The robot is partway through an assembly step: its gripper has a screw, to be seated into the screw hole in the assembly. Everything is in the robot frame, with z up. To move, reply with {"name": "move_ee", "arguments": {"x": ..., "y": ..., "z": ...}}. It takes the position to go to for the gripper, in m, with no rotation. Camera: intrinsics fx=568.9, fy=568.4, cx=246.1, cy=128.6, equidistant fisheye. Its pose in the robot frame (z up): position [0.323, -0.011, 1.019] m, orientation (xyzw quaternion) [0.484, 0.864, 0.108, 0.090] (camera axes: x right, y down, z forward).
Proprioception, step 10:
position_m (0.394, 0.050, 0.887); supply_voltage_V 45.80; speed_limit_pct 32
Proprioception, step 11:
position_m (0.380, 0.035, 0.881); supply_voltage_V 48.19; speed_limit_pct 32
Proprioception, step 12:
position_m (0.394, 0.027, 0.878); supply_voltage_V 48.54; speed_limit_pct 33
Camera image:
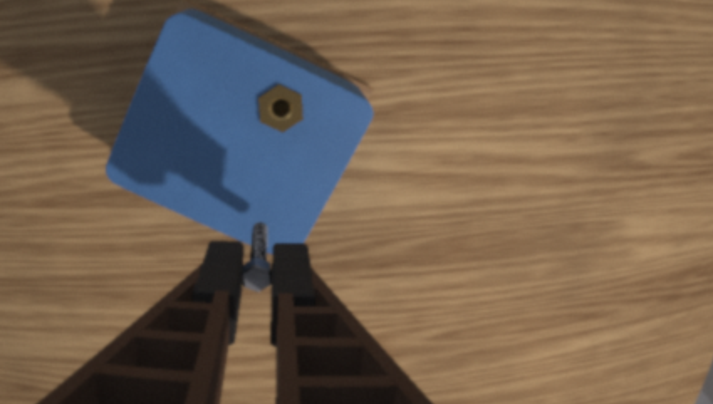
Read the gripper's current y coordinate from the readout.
0.027
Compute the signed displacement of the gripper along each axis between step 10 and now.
(0.000, -0.023, -0.009)
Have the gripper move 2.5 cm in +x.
{"name": "move_ee", "arguments": {"x": 0.419, "y": 0.027, "z": 0.878}}
